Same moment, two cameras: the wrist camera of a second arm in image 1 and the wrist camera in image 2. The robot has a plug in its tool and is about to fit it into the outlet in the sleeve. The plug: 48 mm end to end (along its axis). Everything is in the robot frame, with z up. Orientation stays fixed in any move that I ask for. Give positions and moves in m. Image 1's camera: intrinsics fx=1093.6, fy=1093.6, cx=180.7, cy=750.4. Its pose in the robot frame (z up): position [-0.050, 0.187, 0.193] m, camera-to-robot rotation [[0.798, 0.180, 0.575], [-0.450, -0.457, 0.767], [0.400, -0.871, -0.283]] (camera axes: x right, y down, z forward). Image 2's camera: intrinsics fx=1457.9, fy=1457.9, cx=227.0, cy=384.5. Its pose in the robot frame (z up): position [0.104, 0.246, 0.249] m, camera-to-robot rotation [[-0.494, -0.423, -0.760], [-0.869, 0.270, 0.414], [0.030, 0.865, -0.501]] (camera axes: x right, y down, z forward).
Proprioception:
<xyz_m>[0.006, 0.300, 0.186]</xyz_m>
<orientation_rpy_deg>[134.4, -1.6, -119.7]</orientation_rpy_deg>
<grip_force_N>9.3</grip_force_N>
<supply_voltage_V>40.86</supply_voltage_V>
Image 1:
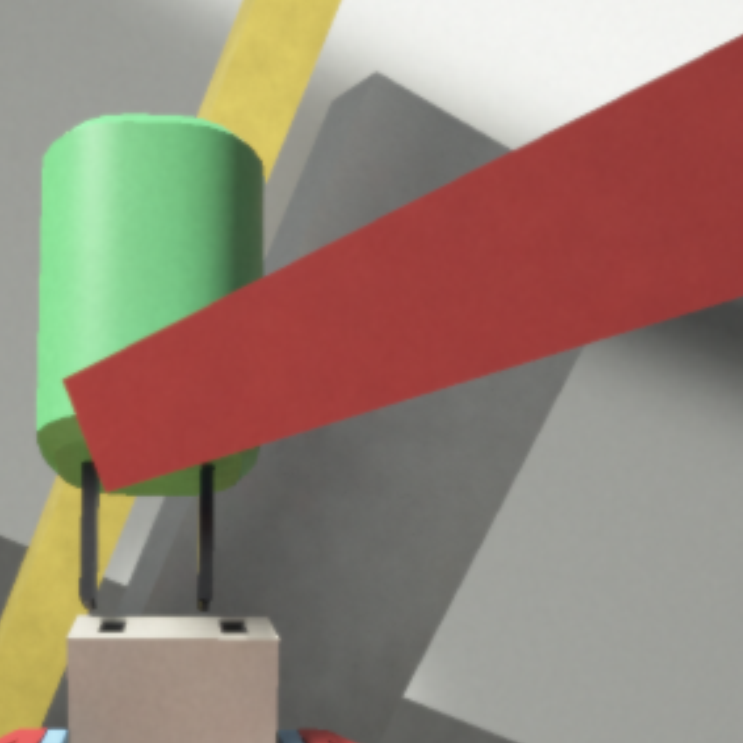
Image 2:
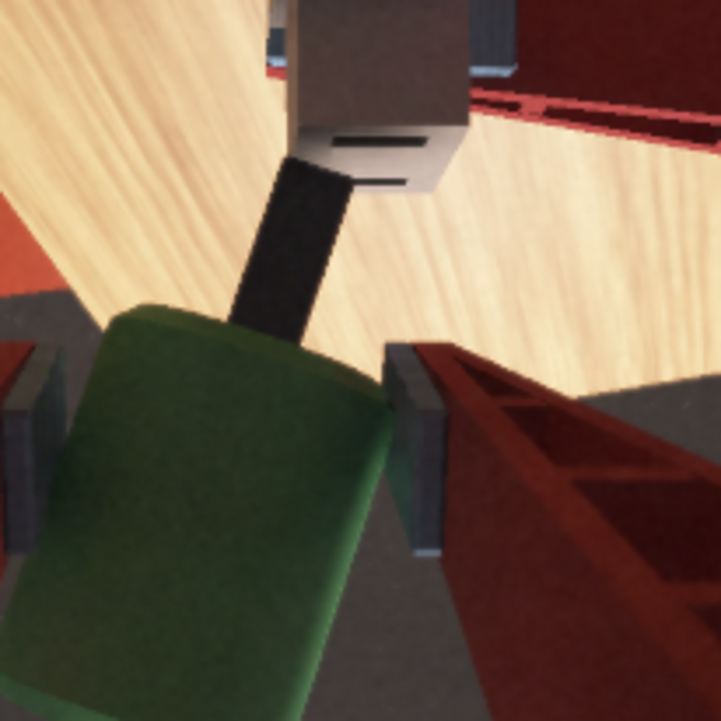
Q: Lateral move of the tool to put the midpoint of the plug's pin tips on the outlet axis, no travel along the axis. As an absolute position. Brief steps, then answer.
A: Now at [0.006, 0.300, 0.186]
Move by [0.000, -0.005, 0.001]
x: 0.006 + 0.000 = 0.006
y: 0.300 - 0.005 = 0.295
z: 0.186 + 0.001 = 0.187
Final answer: [0.006, 0.295, 0.187]
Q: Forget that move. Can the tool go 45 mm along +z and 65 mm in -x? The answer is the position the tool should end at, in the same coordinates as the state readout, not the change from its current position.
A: [-0.059, 0.300, 0.231]
